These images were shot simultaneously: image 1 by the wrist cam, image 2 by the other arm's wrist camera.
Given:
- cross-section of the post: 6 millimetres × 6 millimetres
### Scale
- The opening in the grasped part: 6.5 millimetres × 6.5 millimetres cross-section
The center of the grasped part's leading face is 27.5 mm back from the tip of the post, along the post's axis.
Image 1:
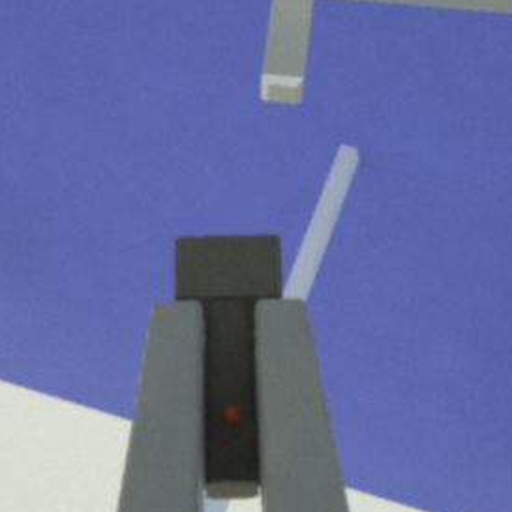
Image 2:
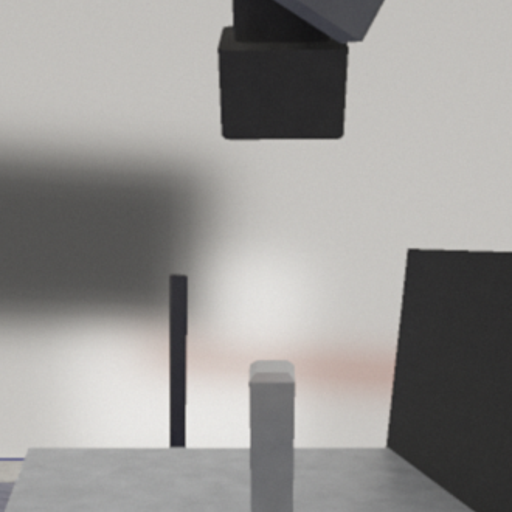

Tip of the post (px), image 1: (281, 93)
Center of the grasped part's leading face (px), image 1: (227, 257)
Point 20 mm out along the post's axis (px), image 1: (266, 214)
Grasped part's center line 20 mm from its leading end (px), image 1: (230, 403)
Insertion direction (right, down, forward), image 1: [0.12, -0.91, 0.41]
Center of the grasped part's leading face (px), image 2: (282, 123)
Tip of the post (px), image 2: (272, 366)
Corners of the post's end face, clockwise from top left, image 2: (256, 360), (287, 360), (287, 372), (256, 372)
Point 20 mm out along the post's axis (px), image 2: (272, 201)
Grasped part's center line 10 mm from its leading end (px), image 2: (282, 19)
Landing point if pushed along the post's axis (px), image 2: (280, 353)
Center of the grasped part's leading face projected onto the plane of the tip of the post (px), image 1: (251, 86)
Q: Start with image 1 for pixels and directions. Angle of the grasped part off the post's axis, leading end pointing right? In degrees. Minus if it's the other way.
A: -8
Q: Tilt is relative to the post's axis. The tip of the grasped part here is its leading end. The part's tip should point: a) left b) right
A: b
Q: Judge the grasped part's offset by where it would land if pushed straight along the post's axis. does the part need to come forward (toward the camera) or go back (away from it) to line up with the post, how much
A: back, 1 mm
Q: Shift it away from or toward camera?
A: Away
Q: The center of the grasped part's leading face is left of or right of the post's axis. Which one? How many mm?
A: 4 mm left
